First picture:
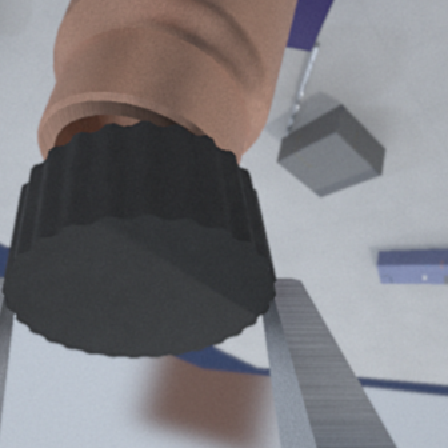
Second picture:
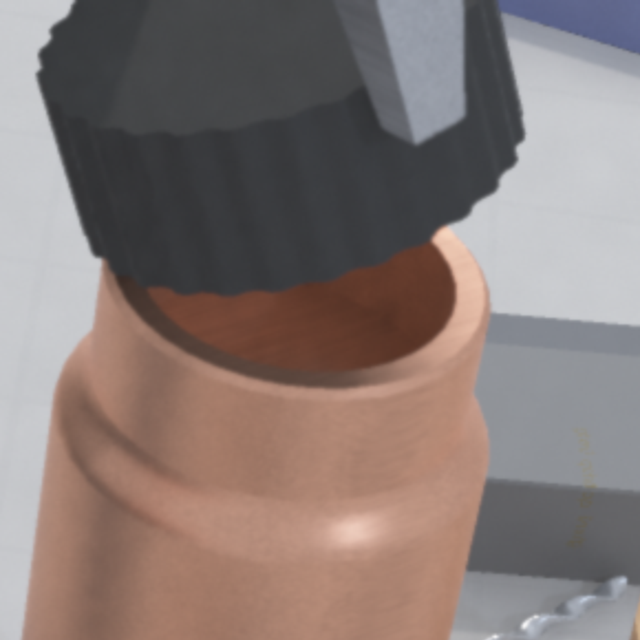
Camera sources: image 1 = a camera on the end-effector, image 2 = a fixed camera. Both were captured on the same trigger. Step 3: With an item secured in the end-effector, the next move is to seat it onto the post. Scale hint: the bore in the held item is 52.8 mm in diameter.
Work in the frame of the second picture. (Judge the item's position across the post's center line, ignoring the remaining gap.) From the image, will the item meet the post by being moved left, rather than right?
No
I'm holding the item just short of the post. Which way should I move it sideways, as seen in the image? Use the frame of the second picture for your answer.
Right.
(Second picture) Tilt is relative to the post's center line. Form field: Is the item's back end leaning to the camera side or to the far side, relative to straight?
The back end leans 3° to the far side.
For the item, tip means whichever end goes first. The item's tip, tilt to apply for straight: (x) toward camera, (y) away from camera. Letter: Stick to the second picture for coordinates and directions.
y
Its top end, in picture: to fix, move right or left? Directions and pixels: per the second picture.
right
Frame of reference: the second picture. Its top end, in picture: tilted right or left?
left
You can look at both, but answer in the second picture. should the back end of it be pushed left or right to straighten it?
right
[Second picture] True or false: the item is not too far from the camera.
False
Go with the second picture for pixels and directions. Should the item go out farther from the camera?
No
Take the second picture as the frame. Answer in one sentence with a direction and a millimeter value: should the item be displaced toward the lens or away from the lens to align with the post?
It should be displaced 4.9 mm toward the lens.
